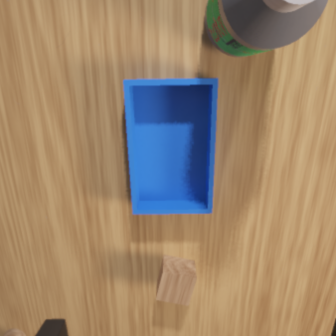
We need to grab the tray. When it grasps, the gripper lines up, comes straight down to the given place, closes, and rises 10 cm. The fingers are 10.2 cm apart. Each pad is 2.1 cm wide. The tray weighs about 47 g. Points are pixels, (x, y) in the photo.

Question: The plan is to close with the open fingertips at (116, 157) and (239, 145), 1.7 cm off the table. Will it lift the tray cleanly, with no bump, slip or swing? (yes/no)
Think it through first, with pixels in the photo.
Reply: Way in: clear.
The fingers overlap it by 0.9 cm from their tips.
Width at the pads: 7.0 cm
Once gripped, the pads press on it head-on.
Weight: about 47 g
Center of mass: (171, 148), 0.1 cm horizontally from the middle of where it's gripped
The pads can hold that.
Answer: yes
